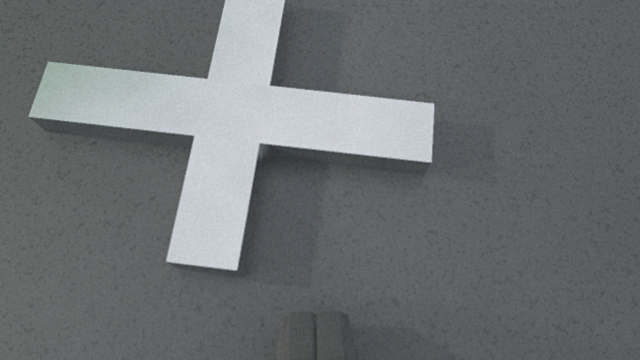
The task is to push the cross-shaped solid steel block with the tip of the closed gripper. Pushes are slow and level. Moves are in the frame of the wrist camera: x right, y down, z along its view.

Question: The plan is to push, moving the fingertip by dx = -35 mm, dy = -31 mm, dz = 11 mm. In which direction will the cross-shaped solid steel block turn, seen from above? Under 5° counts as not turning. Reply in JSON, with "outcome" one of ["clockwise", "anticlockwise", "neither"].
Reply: {"outcome": "clockwise"}
